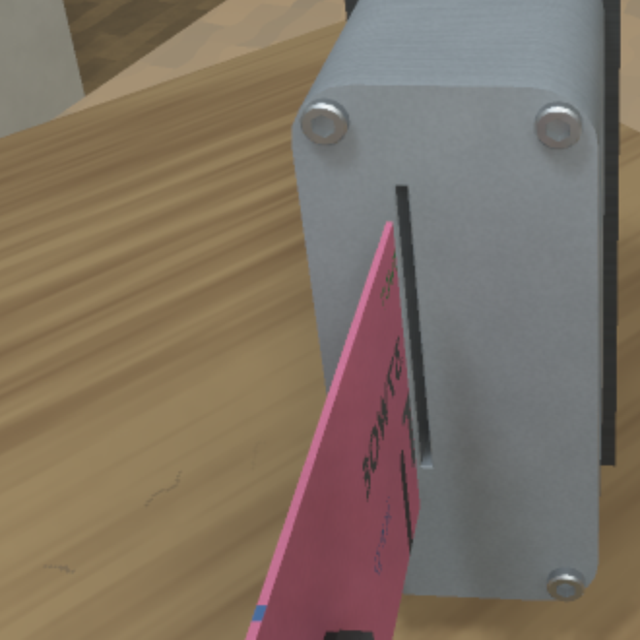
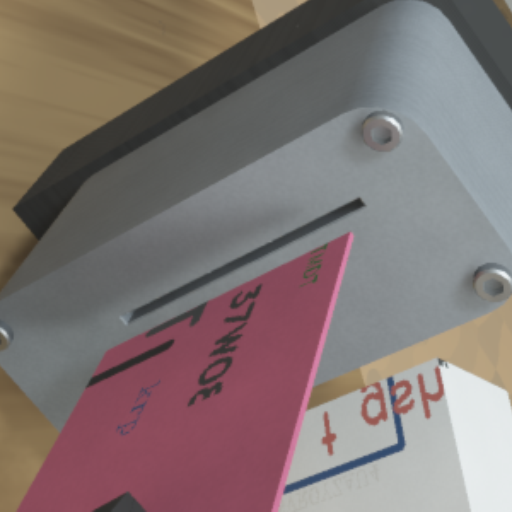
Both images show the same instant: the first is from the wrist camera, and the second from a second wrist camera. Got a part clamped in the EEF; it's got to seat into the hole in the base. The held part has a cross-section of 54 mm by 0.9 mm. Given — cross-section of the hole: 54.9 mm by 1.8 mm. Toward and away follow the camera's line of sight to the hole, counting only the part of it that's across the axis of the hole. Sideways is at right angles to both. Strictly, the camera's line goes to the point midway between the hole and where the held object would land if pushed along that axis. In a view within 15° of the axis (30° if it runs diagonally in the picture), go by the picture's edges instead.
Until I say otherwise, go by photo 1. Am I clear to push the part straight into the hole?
Yes. It's lined up and straight, so push it straight in.
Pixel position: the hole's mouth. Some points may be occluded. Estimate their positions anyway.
[414, 336]
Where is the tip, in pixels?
[404, 373]
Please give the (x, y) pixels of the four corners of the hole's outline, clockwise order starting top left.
[395, 190], [407, 190], [431, 464], [421, 463]
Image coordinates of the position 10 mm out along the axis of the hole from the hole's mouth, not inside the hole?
[403, 382]
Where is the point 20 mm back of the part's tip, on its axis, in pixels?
[377, 479]
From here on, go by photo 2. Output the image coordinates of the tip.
[223, 295]
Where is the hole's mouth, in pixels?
[235, 265]
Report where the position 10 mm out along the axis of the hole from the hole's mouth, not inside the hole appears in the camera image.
[219, 302]
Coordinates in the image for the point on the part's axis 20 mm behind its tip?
[185, 381]
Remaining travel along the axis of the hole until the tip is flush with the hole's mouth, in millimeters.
8.5 mm
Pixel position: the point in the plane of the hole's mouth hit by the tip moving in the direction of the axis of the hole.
[236, 264]
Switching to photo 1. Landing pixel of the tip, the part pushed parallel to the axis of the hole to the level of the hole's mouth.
[414, 335]
